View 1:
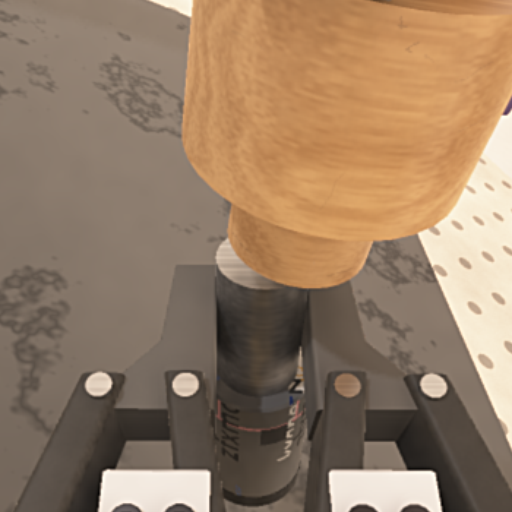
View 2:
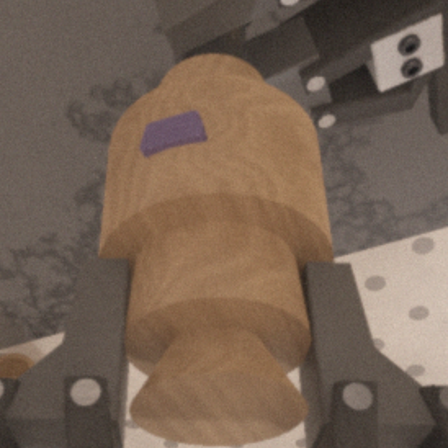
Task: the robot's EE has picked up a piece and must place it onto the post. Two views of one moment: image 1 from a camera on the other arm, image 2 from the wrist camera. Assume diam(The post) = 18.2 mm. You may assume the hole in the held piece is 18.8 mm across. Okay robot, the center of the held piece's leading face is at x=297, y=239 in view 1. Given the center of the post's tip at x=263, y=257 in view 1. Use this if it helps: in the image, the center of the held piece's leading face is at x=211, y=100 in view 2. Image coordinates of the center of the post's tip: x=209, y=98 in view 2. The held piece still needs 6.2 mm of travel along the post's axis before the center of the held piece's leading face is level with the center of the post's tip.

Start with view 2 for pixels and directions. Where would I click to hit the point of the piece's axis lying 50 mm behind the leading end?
x=215, y=280
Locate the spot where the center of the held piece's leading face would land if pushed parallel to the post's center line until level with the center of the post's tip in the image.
x=212, y=79
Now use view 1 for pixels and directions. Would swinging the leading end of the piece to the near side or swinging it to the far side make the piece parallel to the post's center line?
Near side
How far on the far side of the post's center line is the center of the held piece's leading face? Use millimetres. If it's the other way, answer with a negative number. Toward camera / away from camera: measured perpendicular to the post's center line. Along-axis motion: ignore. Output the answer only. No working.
-1.8
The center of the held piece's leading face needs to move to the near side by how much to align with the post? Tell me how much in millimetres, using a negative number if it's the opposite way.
-1.8
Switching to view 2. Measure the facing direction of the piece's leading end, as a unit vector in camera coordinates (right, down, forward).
[0.01, -0.84, 0.54]
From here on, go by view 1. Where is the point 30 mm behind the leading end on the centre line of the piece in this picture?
x=341, y=79
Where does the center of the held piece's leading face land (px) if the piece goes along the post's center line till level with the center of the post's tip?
x=294, y=266
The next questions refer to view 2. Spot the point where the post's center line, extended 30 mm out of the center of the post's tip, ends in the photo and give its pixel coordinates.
x=209, y=203
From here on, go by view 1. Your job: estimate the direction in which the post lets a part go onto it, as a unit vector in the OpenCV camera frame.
[-0.01, 0.71, 0.71]
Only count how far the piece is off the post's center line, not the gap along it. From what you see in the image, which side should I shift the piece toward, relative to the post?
The left
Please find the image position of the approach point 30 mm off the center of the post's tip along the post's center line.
x=273, y=105
